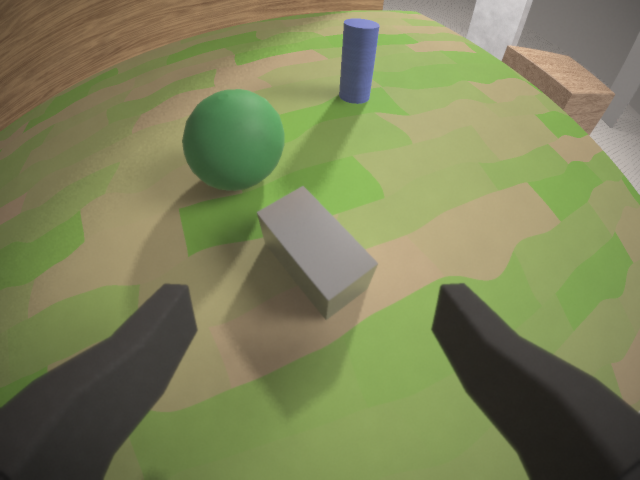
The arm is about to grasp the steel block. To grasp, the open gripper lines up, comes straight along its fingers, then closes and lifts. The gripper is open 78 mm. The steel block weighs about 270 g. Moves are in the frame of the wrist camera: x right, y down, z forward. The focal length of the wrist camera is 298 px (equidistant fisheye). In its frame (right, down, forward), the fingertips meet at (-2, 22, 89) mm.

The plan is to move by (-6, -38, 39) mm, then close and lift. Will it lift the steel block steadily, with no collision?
No.

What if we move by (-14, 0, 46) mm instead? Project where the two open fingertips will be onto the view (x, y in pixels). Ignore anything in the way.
(205, 286) and (370, 287)

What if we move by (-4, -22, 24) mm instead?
(207, 240) and (406, 240)

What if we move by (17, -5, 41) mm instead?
(266, 279) and (437, 277)
